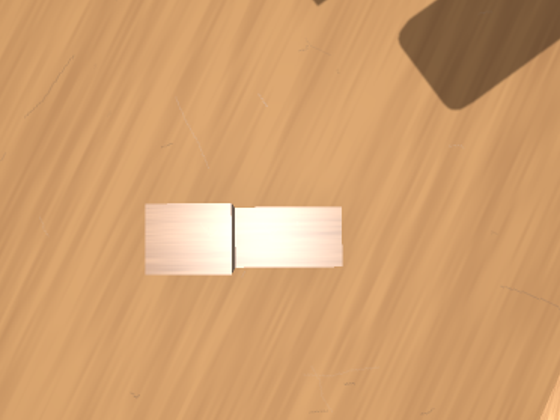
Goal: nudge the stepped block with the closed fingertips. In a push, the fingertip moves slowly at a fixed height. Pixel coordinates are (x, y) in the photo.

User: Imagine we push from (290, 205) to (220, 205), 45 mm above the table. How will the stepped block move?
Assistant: It slides, and turns counterclockwise by about 15° (seen from above).

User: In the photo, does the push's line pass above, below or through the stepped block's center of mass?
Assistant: Above it

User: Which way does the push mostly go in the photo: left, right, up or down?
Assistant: left
